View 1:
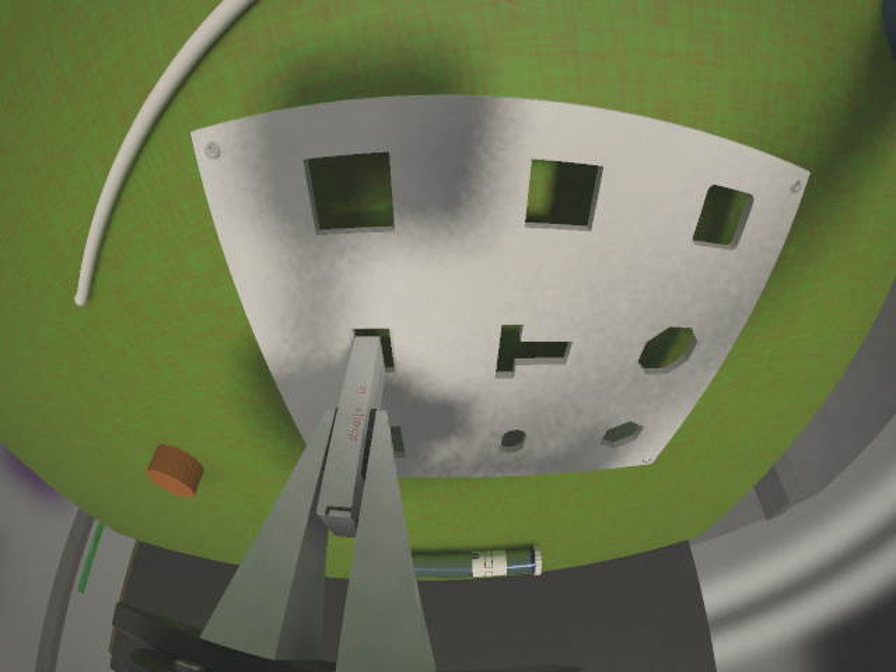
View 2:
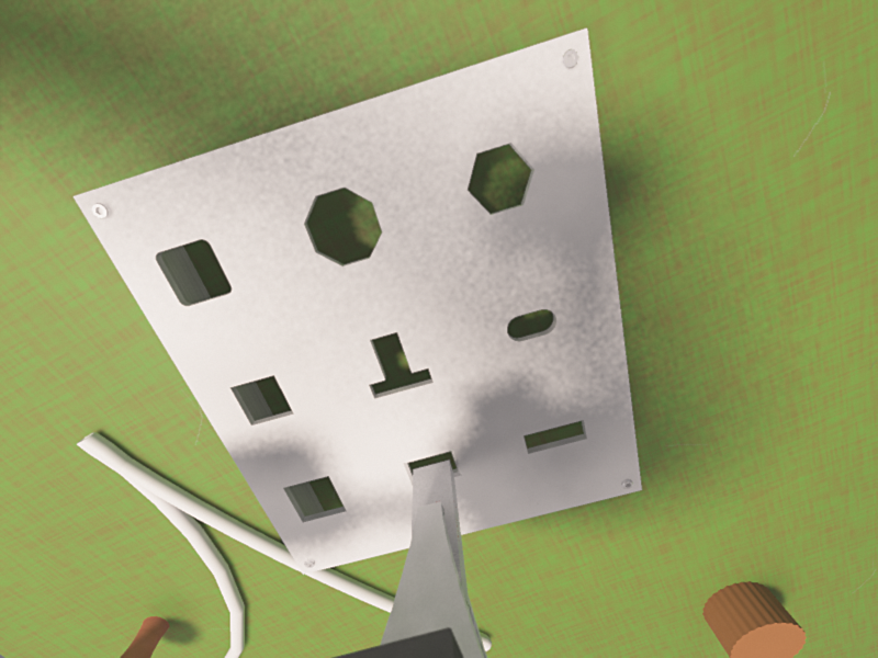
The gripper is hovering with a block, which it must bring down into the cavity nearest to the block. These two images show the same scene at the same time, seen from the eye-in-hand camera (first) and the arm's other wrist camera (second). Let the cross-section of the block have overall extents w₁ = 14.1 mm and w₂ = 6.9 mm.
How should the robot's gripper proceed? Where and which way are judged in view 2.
It's lined up and straight, so slide it straight in.
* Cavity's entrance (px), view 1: (374, 354)
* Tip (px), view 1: (371, 354)
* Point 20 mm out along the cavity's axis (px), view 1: (364, 409)
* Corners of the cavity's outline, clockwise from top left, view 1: (351, 331), (388, 330), (394, 374), (361, 374)
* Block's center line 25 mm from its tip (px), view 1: (357, 426)
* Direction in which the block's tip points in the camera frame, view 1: [0.00, -0.68, 0.73]
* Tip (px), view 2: (433, 471)
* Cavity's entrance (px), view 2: (432, 469)
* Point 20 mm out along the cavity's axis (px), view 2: (434, 511)
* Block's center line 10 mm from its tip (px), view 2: (434, 491)
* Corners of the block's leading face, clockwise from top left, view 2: (413, 469), (449, 459), (453, 473), (418, 482)
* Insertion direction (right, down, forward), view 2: [-0.04, -0.36, 0.93]
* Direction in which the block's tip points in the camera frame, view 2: [-0.05, -0.36, 0.93]
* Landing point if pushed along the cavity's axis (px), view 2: (433, 471)
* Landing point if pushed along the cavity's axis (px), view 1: (371, 354)
